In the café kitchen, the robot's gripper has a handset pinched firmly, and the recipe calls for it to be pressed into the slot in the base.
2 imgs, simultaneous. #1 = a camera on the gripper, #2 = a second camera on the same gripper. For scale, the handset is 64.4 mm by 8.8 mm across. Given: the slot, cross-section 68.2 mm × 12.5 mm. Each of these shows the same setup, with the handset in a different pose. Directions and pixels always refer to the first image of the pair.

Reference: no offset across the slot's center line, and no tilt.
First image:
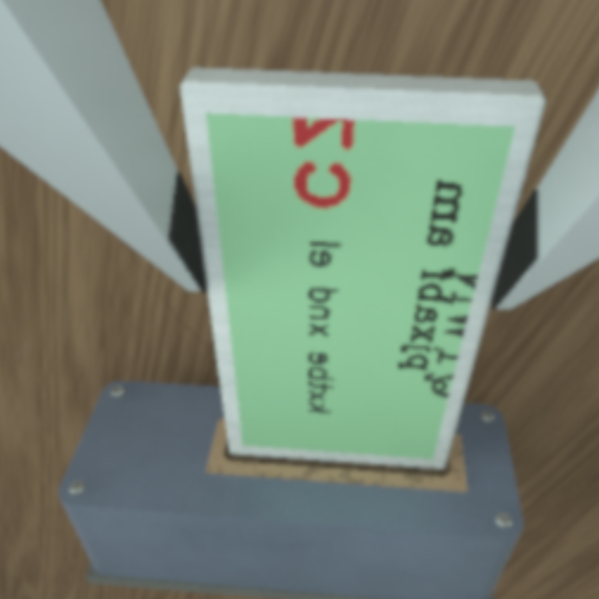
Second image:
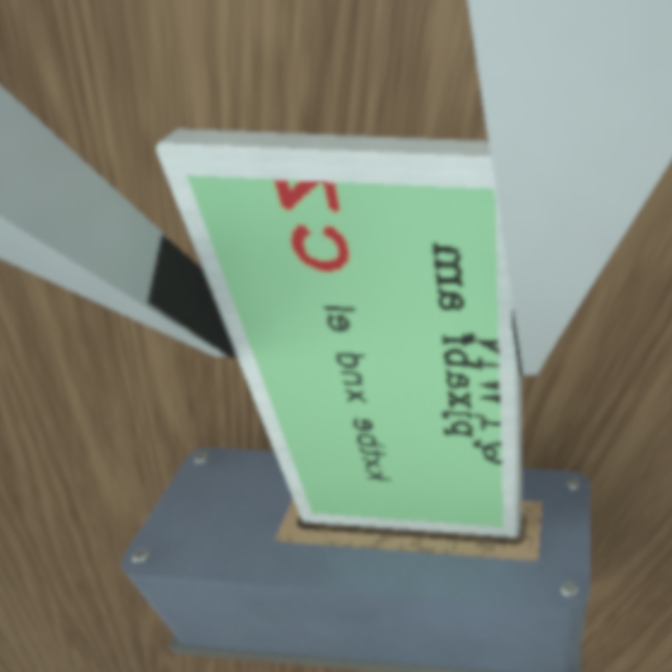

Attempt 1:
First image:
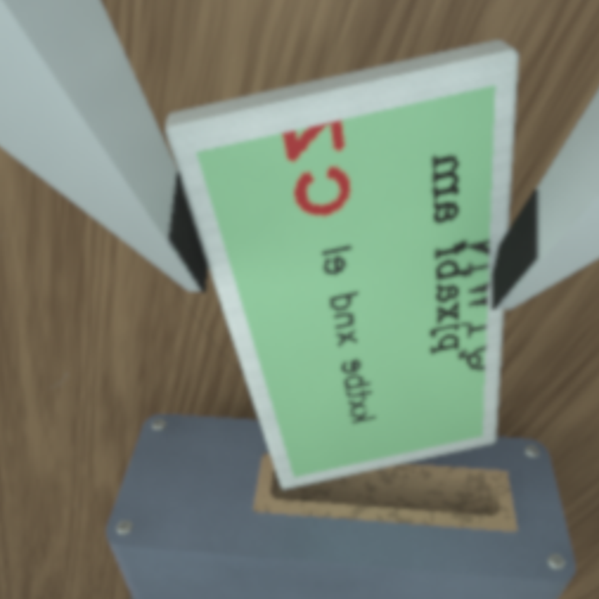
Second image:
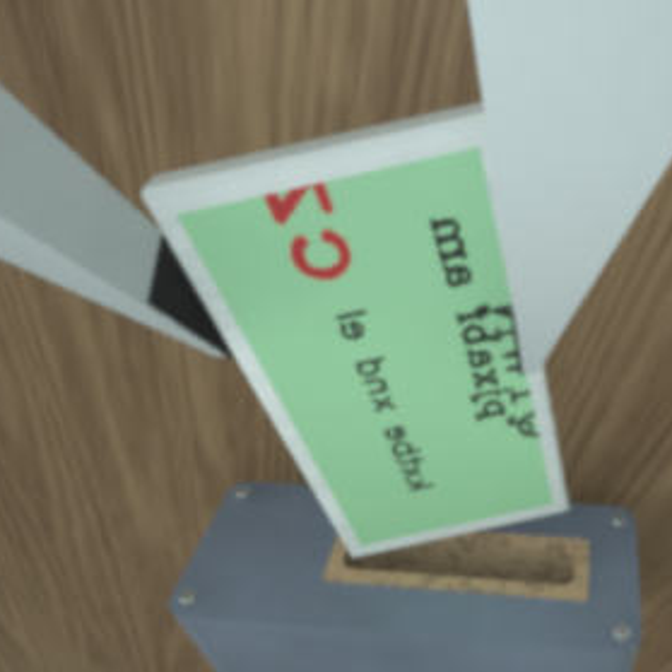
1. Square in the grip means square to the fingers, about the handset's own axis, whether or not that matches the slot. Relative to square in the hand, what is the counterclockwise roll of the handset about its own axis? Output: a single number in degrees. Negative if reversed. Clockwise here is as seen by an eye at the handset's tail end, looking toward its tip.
13

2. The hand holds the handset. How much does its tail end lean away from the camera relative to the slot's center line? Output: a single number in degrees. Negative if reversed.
0

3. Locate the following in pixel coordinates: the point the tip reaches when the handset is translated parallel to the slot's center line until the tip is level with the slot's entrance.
(383, 473)

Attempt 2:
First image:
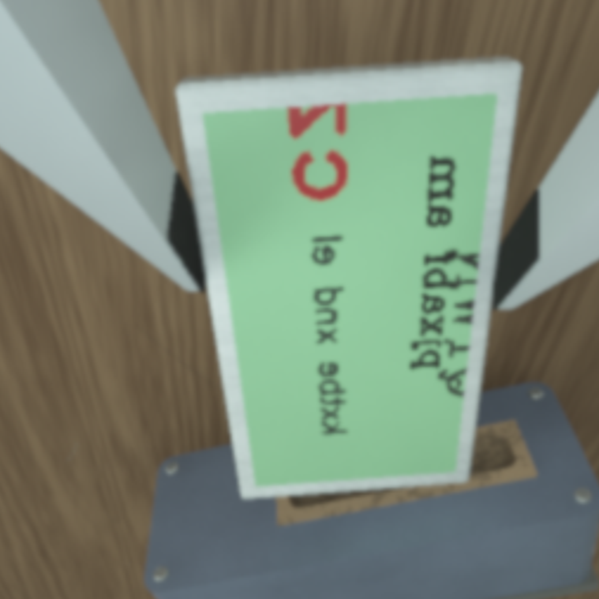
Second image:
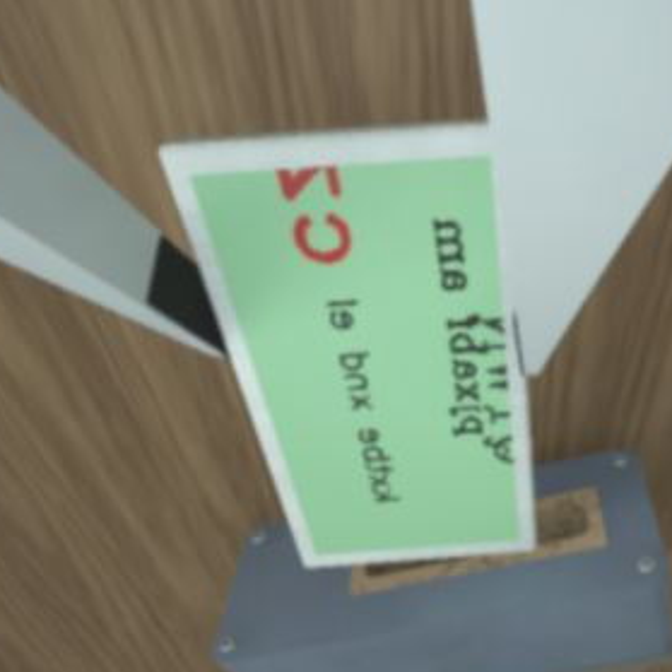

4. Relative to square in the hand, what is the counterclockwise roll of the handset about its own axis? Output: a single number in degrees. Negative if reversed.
7

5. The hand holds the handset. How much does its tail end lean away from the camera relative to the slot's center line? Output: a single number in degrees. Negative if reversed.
10

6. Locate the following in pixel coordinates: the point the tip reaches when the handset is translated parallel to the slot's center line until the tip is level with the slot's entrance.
(358, 497)

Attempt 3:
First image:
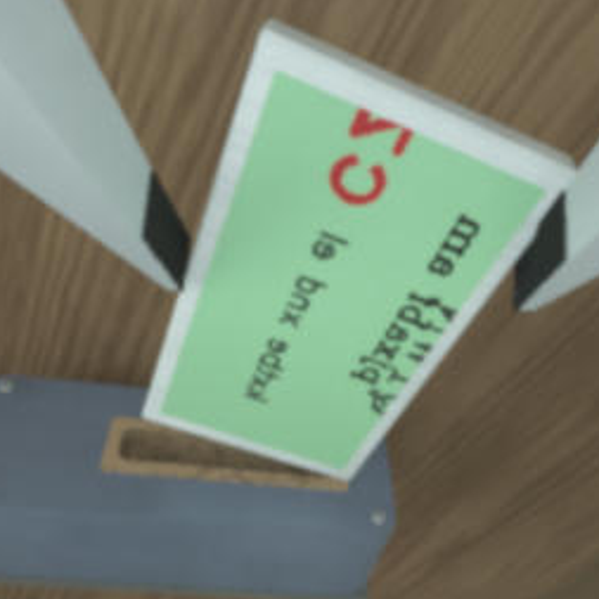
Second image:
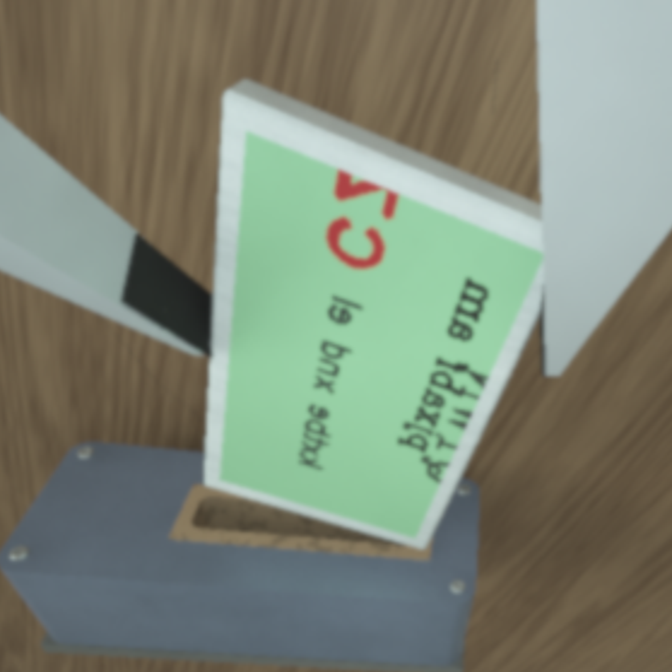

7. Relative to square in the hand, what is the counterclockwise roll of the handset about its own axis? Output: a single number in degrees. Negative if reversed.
0

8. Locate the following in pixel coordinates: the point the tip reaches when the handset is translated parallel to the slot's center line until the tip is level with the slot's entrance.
(246, 468)

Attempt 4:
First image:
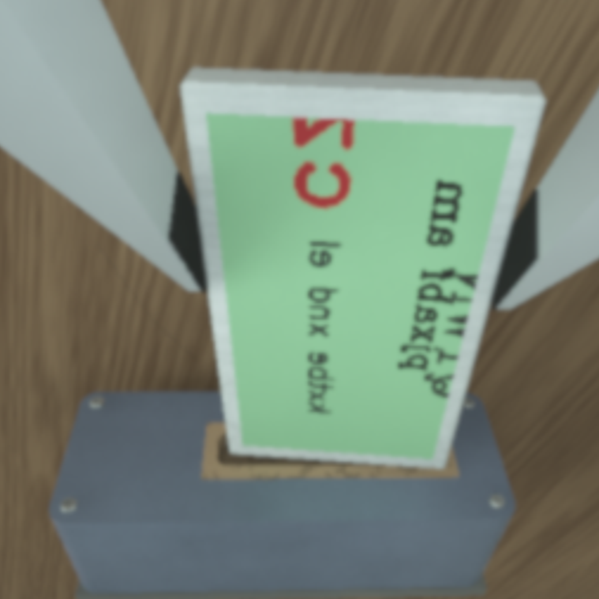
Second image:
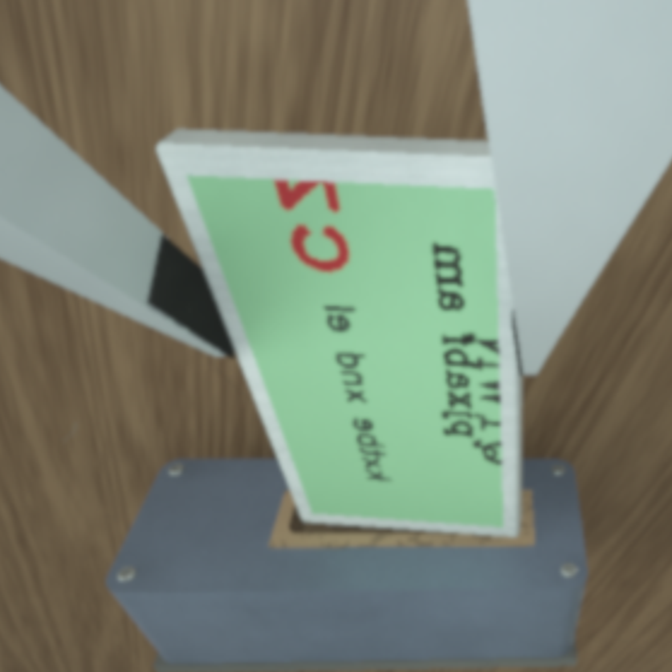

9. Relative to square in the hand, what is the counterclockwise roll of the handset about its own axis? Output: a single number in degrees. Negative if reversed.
0

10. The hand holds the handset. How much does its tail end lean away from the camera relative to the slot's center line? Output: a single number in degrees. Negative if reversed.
0

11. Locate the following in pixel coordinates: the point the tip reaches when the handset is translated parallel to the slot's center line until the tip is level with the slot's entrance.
(336, 453)

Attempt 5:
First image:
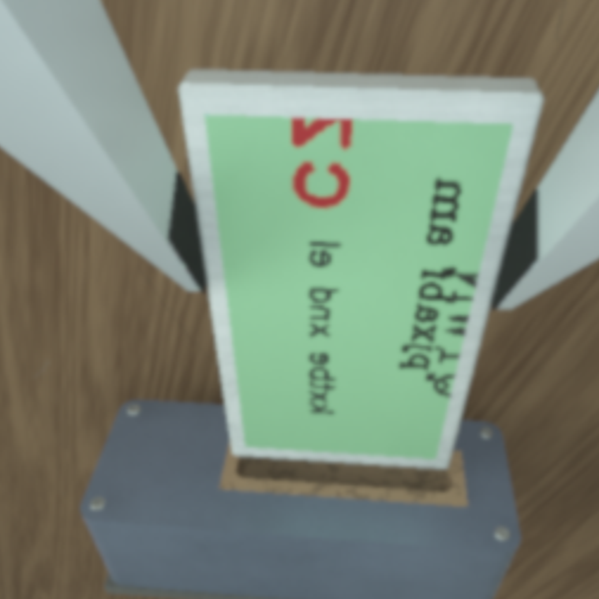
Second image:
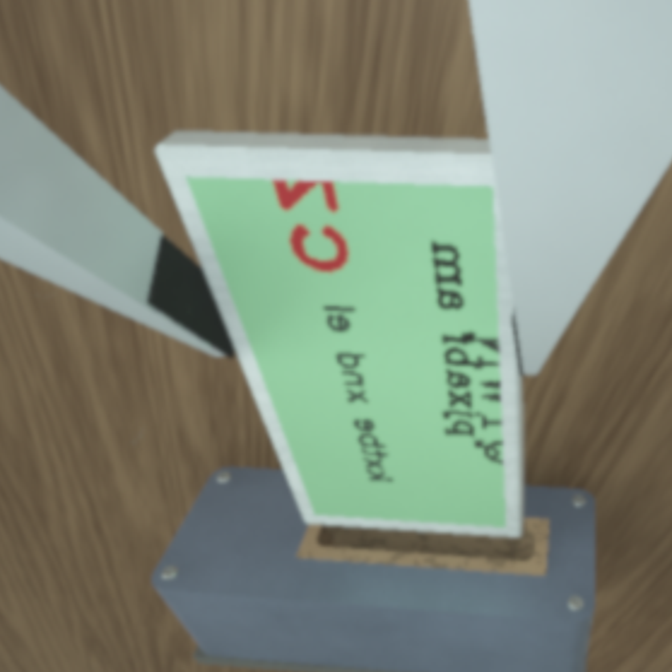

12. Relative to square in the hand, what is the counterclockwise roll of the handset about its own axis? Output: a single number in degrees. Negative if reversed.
0

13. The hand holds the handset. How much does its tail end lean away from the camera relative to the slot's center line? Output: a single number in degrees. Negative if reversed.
0

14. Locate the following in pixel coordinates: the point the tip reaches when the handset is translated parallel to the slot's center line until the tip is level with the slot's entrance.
(338, 475)
